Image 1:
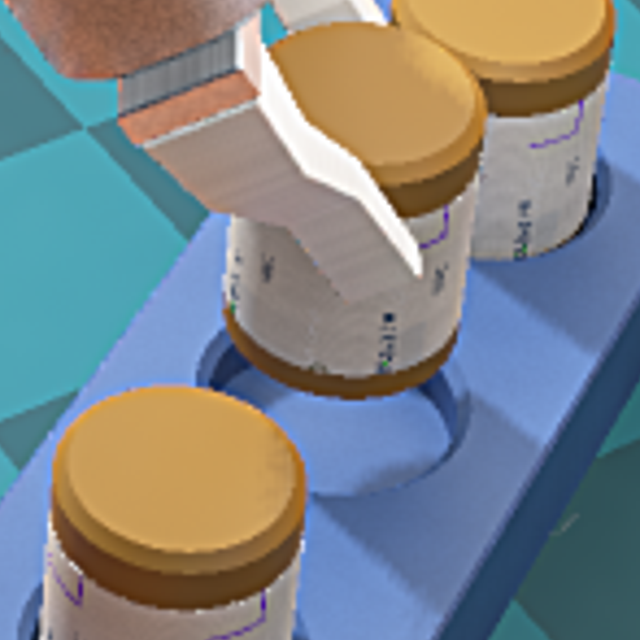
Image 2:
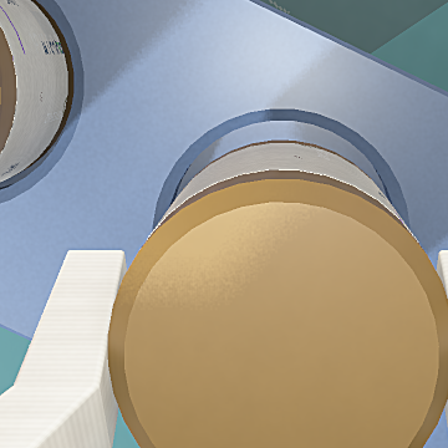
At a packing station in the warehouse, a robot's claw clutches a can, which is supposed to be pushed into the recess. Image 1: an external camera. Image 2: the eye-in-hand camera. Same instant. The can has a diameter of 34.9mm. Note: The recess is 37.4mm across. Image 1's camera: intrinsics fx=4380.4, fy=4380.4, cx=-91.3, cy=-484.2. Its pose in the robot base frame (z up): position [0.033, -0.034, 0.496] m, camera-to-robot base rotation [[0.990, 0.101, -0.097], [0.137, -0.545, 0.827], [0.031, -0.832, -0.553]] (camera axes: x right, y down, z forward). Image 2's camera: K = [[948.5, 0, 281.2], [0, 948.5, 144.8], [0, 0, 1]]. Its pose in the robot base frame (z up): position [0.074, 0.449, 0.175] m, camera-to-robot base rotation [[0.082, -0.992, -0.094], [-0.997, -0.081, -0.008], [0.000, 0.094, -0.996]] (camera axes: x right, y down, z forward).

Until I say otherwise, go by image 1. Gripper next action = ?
It's lined up and straight, so guide it straight in.
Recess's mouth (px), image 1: [333, 393]
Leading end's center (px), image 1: [339, 325]
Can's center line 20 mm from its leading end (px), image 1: [350, 224]
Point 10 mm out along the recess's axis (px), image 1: [338, 344]
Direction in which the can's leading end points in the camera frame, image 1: [-0.03, 0.83, 0.55]
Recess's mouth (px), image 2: [281, 237]
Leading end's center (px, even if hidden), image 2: [281, 257]
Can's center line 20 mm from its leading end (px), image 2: [281, 292]
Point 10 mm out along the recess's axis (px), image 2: [281, 250]
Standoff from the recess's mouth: 14.0 mm
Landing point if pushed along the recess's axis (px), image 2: [281, 239]
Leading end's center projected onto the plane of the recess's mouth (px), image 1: [331, 393]

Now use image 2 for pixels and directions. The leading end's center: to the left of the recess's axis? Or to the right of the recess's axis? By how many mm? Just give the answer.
0.0 mm

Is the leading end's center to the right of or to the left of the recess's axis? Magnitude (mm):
0.0 mm
